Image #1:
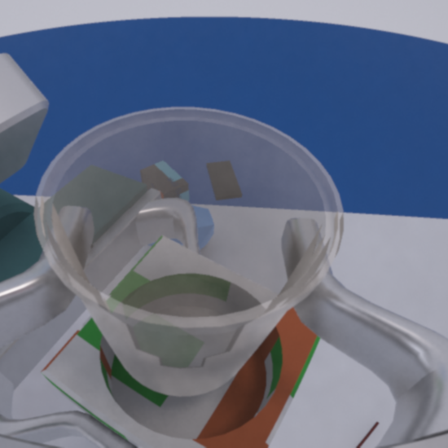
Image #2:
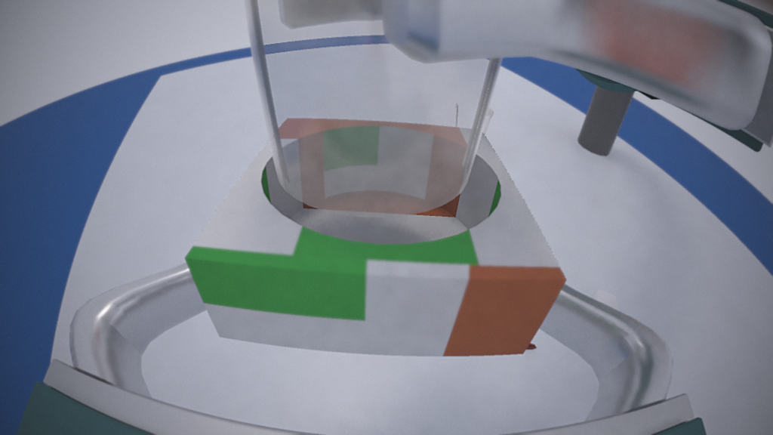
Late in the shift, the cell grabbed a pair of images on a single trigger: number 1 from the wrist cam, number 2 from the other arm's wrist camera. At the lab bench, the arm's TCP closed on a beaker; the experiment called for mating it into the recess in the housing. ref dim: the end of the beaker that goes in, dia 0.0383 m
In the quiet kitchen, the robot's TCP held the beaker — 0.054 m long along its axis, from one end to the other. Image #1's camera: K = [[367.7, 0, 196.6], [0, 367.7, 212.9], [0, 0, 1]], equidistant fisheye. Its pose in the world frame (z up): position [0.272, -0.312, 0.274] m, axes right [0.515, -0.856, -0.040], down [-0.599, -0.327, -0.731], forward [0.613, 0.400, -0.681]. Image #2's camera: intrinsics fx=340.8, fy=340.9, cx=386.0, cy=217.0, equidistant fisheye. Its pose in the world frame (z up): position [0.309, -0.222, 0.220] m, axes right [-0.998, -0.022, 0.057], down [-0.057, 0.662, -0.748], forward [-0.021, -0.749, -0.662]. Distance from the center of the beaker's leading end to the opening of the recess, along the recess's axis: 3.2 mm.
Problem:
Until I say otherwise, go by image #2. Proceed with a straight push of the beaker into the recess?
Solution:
Yes. It's lined up and straight, so slide it straight in.
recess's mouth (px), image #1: (191, 348)
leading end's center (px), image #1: (182, 331)
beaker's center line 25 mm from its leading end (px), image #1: (185, 281)
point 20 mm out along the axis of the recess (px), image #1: (195, 316)
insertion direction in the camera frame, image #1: [-0.05, 0.69, 0.72]
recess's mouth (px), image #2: (382, 166)
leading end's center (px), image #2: (372, 162)
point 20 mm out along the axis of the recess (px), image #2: (388, 75)
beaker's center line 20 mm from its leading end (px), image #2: (376, 63)
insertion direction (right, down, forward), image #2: [-0.06, 0.81, 0.58]
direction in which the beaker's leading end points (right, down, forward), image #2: [-0.05, 0.81, 0.58]
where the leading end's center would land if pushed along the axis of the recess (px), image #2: (372, 176)
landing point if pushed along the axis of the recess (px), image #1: (182, 335)

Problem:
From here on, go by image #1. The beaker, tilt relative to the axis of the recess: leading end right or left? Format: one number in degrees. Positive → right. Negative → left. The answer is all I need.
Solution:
-0.3
